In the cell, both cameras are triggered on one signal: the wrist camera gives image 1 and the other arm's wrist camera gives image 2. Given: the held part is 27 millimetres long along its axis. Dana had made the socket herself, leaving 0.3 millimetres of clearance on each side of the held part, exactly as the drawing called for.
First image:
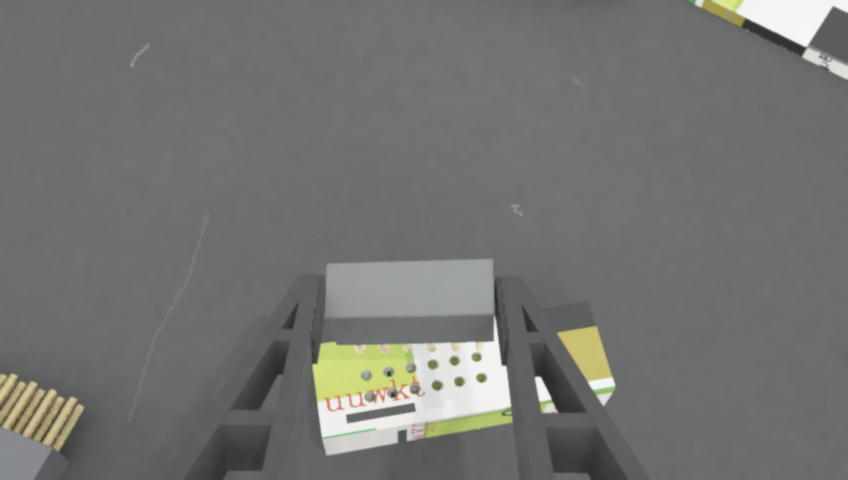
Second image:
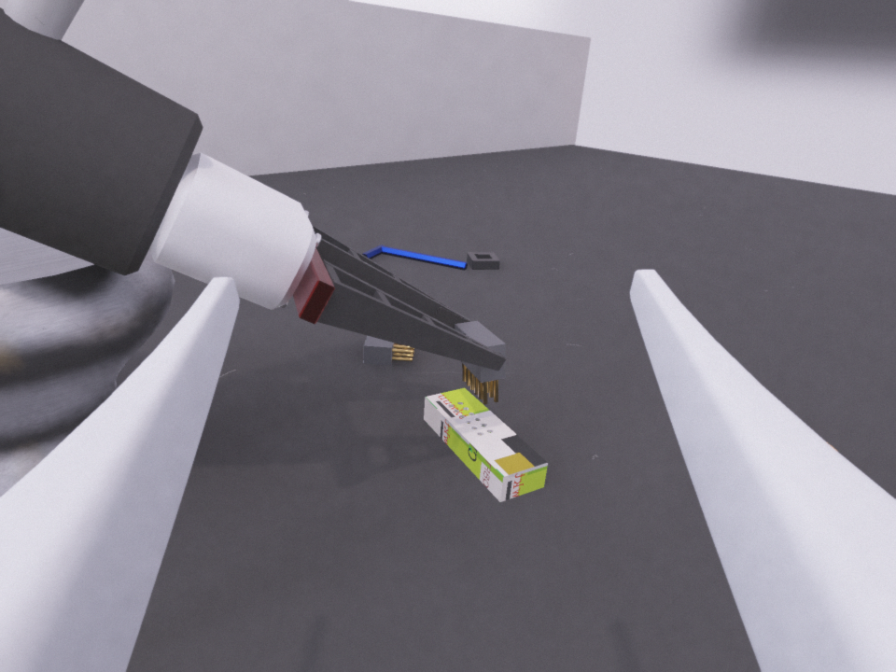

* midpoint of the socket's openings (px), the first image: (424, 376)
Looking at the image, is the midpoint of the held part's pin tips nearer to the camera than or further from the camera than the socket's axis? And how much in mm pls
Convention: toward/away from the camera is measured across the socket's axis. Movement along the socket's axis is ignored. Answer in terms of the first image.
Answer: 4 mm further
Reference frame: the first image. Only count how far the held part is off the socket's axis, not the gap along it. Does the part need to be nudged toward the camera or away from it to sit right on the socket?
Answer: Toward it
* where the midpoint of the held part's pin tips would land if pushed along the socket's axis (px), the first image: (418, 359)
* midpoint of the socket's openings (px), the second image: (470, 417)
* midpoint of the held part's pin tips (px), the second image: (479, 390)
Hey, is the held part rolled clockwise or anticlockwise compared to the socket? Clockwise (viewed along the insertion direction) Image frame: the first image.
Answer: clockwise
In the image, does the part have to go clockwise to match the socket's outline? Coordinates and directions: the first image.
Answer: No.
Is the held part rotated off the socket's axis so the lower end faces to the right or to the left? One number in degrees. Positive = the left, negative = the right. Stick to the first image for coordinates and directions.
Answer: -6
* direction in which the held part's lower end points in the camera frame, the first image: [0.07, 0.43, 0.90]
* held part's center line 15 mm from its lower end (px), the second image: (479, 359)
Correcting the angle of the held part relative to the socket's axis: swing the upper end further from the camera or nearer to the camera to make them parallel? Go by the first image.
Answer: further
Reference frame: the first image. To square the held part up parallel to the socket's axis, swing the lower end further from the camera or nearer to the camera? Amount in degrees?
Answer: 4 degrees nearer
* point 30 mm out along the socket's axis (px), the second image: (475, 358)
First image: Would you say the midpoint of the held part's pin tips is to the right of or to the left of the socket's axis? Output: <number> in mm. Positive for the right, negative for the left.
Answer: -1
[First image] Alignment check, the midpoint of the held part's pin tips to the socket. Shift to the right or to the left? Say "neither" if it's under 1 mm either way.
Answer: right
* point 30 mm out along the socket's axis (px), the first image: (428, 321)
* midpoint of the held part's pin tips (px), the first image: (420, 336)
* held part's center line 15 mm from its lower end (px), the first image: (414, 311)
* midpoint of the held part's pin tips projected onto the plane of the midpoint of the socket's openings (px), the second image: (477, 415)
